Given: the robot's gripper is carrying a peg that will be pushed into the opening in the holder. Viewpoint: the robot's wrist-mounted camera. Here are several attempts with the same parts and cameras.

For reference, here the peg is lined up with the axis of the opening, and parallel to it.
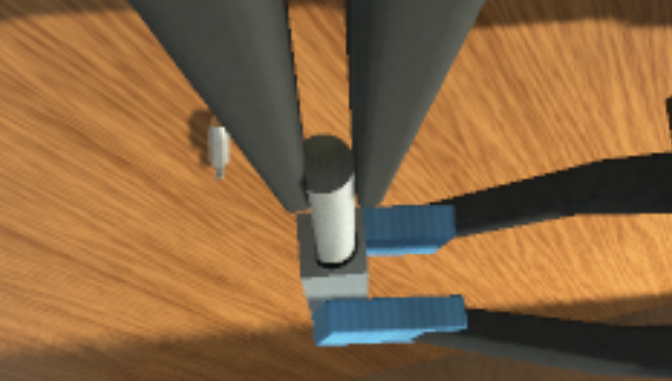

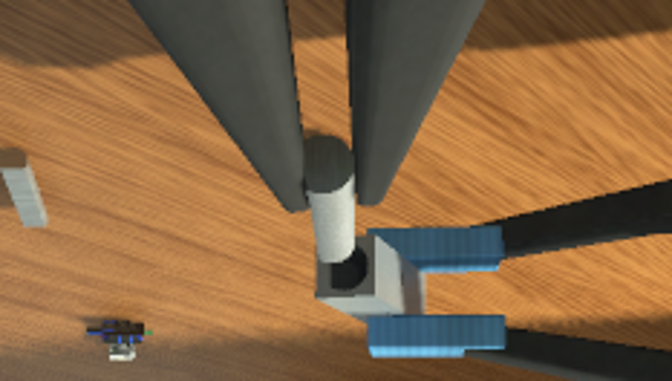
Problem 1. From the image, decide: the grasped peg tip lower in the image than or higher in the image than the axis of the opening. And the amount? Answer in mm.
Higher, 1 mm

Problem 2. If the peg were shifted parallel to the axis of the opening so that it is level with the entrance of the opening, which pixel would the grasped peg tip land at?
(360, 260)

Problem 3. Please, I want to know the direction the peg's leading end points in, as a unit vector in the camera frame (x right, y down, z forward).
[0.12, 0.24, 0.96]

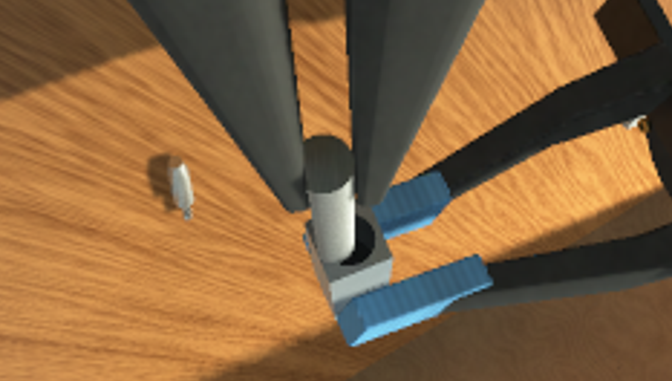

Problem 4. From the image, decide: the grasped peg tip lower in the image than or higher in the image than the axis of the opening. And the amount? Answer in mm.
0 mm

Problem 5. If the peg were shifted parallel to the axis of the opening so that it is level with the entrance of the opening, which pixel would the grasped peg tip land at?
(331, 240)

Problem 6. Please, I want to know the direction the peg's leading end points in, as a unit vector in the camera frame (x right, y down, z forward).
[0.12, 0.24, 0.96]

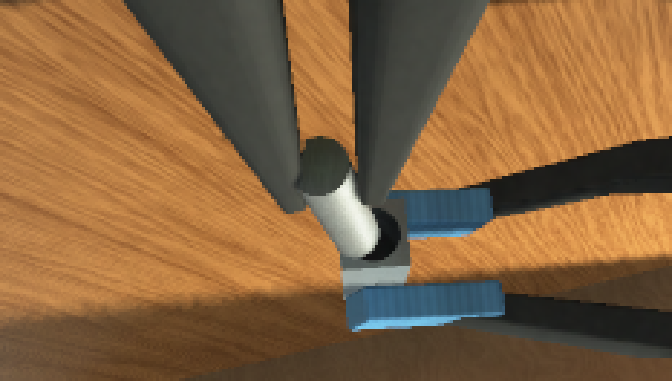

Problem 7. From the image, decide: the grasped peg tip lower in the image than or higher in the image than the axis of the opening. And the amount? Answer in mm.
0 mm

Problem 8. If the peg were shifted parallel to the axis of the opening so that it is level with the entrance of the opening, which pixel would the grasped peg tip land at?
(355, 234)

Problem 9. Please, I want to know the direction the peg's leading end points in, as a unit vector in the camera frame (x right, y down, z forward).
[0.23, 0.21, 0.95]

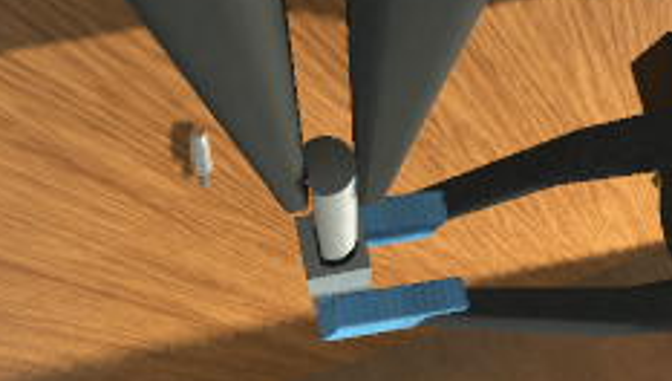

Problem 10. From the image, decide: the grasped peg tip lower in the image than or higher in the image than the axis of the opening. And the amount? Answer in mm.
0 mm

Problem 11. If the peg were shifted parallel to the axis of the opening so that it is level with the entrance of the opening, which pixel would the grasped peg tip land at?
(332, 243)

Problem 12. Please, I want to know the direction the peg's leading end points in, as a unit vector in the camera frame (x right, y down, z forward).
[0.12, 0.22, 0.97]

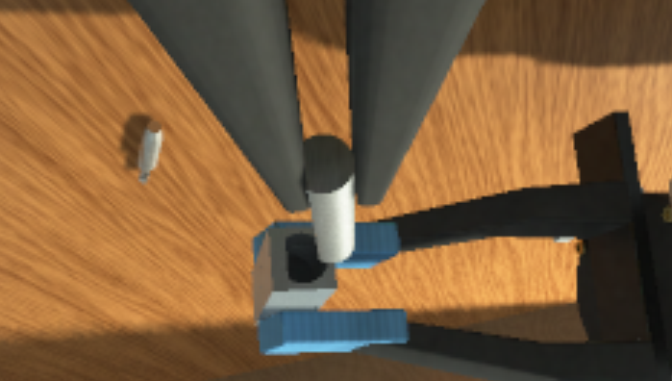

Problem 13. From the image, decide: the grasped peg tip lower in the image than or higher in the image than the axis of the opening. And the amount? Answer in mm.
Higher, 1 mm

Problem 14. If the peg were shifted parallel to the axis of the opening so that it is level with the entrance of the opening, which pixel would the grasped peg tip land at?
(323, 252)

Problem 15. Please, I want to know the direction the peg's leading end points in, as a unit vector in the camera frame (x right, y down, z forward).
[0.12, 0.24, 0.96]

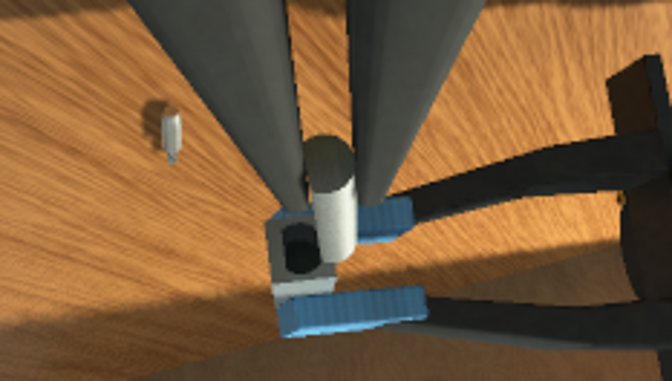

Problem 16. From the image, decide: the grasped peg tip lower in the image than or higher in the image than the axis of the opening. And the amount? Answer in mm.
0 mm

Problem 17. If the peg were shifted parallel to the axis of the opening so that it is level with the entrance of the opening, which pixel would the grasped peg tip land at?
(330, 246)

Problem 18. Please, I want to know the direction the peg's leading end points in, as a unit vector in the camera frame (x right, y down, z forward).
[0.12, 0.24, 0.96]

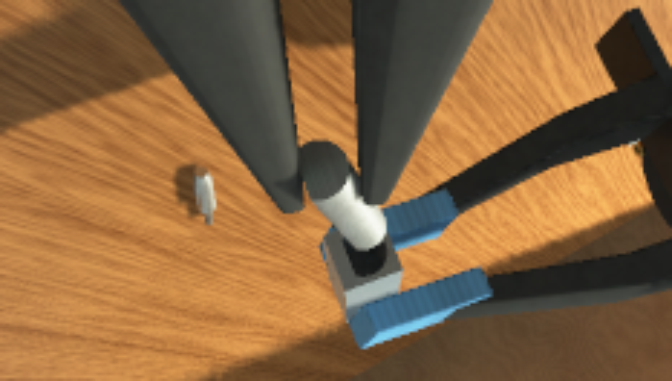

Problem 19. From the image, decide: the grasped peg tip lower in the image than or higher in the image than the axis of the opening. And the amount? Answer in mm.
Higher, 1 mm

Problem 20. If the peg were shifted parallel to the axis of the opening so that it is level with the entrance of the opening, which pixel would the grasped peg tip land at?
(361, 250)

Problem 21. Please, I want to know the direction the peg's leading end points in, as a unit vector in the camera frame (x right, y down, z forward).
[0.26, 0.16, 0.95]
